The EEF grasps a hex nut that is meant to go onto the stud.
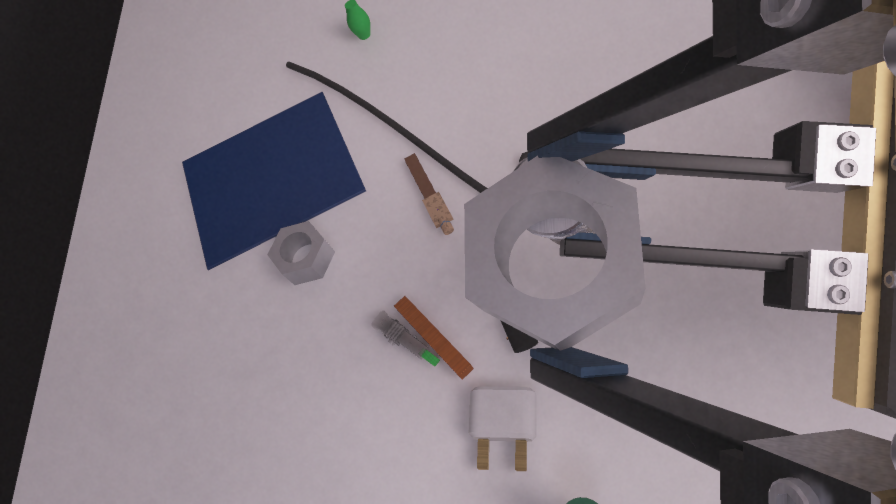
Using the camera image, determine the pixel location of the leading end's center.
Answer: (557, 264)
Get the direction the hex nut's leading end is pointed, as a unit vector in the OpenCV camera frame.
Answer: [0.26, 0.25, 0.93]
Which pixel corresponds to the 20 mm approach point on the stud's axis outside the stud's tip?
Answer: (540, 183)
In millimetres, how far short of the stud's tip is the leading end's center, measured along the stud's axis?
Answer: Unclear from nearly end-on: probably 0 to 11 mm. A look from the side would settle it.
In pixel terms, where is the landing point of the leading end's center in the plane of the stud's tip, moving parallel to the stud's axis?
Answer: (559, 264)
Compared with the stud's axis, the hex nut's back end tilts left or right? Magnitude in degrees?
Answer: 0.5 deg right
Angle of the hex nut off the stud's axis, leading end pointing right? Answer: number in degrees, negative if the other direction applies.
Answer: -0.5
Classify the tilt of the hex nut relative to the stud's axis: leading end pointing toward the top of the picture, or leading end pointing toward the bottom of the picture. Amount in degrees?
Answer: 14.0 deg down
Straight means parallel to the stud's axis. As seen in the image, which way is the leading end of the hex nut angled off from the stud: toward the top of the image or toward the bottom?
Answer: bottom
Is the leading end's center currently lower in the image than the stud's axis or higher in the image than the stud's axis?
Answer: lower
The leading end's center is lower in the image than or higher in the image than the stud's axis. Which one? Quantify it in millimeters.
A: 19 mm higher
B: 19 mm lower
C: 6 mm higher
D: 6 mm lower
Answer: B
